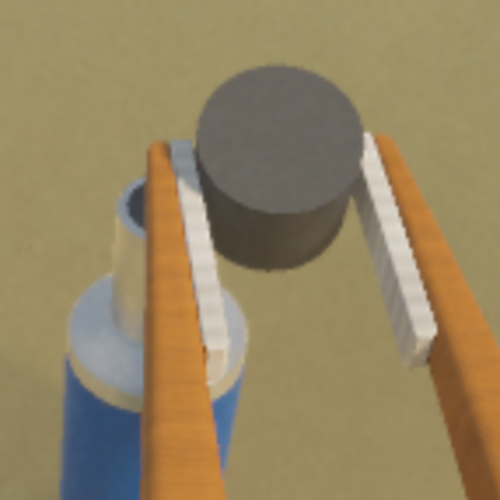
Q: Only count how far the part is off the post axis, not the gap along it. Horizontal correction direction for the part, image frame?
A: left

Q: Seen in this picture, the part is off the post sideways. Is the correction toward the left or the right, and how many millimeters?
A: Toward the left, 11.2 mm

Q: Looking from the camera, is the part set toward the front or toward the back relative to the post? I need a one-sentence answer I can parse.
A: It is set toward the front.

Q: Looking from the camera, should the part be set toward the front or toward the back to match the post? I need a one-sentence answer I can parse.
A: It should be set toward the back.

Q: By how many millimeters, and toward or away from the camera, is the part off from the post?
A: 5.2 mm toward the camera.

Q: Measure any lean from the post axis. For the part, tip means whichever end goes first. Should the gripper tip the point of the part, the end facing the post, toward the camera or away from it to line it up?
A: Toward the camera

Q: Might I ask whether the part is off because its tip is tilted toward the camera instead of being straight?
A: No

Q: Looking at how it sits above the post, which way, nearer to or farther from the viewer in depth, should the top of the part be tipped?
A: Away from the viewer
